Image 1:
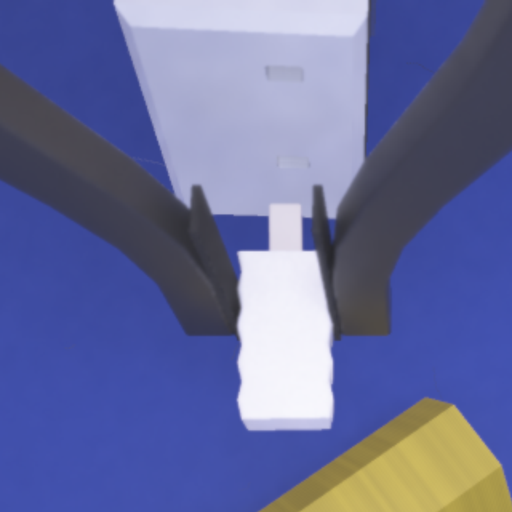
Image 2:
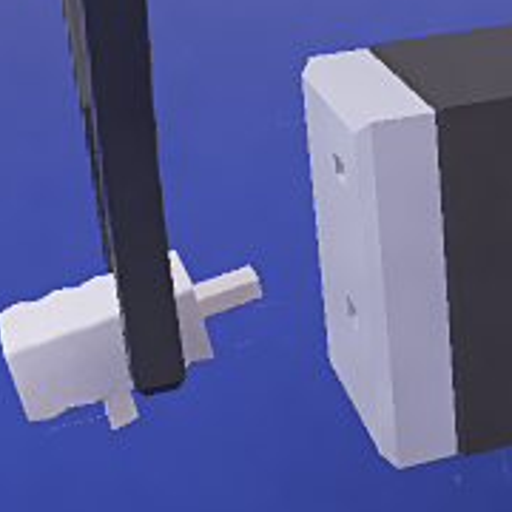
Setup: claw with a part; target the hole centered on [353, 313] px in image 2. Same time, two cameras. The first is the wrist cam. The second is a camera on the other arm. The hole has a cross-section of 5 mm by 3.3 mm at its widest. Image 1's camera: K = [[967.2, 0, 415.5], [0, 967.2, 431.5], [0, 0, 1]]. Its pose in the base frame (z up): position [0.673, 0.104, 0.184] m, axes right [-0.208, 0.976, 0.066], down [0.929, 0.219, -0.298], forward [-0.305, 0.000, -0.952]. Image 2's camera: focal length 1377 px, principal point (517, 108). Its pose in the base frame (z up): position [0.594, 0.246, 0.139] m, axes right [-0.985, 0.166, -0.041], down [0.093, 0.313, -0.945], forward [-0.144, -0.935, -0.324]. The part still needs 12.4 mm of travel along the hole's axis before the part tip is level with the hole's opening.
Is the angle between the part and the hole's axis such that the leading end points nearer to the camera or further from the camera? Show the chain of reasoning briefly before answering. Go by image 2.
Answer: If it were straight, the part would be seen about 82° from end-on
It's seen about 84° from end-on
Its back end leans 84 - 82 = 2° further from the camera, so its leading end points nearer to the camera
Final answer: Nearer
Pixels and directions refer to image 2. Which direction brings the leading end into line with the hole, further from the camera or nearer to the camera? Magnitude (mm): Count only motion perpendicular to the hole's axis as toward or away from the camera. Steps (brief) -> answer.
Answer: Image 2: leading end at (256, 280), hole at (353, 313)
Image 1: leading end at (285, 207), hole at (293, 162)
Let g be the gap along the axis, d the offset away from image 2's camera, and s the offset downward in image 2
s ≈ -6.9 mm
In image 2 it looks 11.5 mm out along the axis: 0.98 g + 0.2 d = 11.5
In image 1 it looks -0.8 mm across the axis (right is positive): -0.86 d + 0.51 s = -0.8
Solving: g = 12.4 mm, d = -3.2 mm
Final answer: Further, 3.2 mm
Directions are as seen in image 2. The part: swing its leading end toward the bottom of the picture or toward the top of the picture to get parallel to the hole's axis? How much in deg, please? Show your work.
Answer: Leading end at (256, 280)
30 mm back along its center line: (25, 363)
If it were straight, that would be at (16, 328)
The difference has a component of 35.7 px toward the bottom of the picture
At about 8.09 px/mm, that's 35.7 / 8.09 = 4.4 mm
Its back end leans asin(4.4 / 30) = 8° that way, so its leading end points toward the top of the picture
Final answer: Down, 8 degrees
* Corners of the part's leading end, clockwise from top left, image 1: (268, 203), (301, 203), (302, 211), (270, 211)
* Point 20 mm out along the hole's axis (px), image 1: (287, 279)
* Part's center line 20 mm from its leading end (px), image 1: (286, 343)
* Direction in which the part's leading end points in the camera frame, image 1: [-0.03, -0.99, 0.15]
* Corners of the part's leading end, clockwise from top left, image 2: (249, 264), (257, 278), (263, 297), (254, 283)
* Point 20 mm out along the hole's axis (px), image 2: (205, 345)
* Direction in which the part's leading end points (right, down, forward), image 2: [0.90, -0.30, 0.32]
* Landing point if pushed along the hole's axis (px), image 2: (348, 262)
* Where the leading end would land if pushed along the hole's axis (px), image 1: (289, 133)
